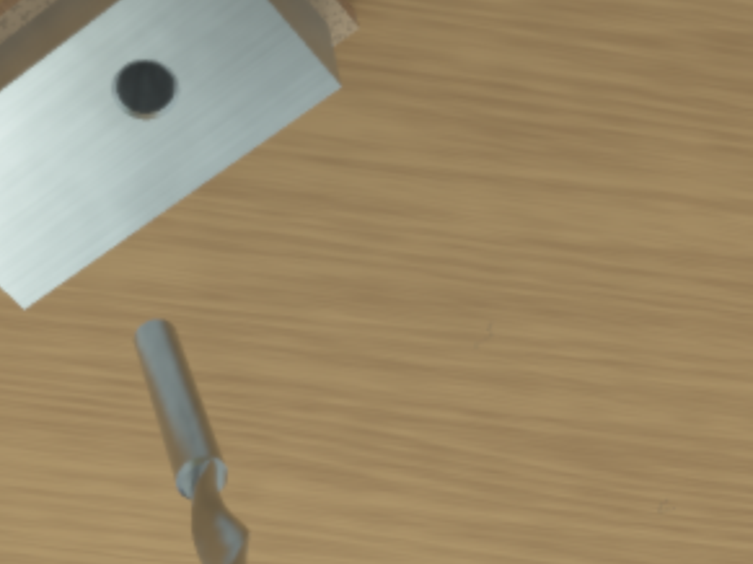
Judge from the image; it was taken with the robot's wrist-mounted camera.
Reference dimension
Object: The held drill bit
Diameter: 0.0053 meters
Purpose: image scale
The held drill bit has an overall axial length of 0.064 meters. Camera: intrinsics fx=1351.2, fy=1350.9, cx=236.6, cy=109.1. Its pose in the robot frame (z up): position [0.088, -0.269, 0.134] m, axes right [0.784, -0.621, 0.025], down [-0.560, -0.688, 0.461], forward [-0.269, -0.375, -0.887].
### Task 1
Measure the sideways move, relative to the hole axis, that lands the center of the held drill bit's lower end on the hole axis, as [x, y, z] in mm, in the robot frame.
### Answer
[15.6, 20.9, 0.0]
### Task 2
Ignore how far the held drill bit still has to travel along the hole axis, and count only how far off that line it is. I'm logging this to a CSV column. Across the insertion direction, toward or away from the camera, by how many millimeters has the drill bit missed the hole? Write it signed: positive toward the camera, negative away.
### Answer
-25.9
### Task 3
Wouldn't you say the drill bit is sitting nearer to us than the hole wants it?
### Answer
No
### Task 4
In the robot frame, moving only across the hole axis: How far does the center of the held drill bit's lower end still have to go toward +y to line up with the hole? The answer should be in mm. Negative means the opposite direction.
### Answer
+20.9
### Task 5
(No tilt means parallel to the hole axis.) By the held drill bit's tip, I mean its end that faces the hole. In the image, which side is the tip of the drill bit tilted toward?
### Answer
Left
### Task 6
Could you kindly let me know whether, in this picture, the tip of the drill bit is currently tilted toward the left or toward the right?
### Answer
The tip is tilted toward the left.
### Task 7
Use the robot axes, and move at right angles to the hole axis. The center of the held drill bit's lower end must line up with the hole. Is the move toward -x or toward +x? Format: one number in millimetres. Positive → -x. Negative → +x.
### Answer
-15.6
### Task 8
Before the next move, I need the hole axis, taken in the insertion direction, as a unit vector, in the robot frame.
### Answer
[0.00, 0.00, -1.00]
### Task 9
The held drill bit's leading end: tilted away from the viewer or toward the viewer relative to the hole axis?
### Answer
away
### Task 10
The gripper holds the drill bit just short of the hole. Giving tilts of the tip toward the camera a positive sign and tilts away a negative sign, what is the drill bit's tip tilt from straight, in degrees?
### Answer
-8°
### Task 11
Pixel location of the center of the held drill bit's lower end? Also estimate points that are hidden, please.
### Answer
[155, 336]
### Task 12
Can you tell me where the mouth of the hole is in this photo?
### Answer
[145, 89]
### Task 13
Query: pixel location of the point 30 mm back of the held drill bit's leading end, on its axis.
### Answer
[205, 489]
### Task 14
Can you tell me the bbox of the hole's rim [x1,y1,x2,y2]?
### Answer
[116, 63, 174, 115]
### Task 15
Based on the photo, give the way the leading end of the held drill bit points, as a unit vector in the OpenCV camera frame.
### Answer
[-0.22, -0.35, 0.91]
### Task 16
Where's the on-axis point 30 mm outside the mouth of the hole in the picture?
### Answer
[134, 226]
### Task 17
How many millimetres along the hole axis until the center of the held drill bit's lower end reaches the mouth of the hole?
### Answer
13.2 mm
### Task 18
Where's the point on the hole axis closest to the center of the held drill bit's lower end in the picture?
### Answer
[141, 143]
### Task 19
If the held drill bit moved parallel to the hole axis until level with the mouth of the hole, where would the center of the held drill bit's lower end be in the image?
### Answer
[158, 273]
